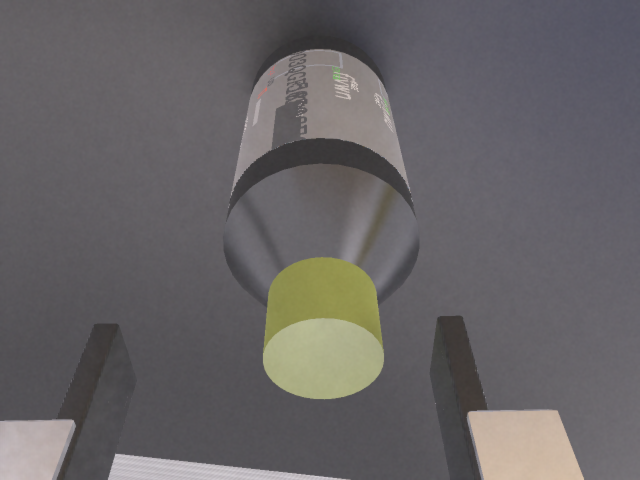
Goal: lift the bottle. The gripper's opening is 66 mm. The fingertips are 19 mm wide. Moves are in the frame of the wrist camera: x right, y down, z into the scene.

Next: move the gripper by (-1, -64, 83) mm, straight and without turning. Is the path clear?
No.
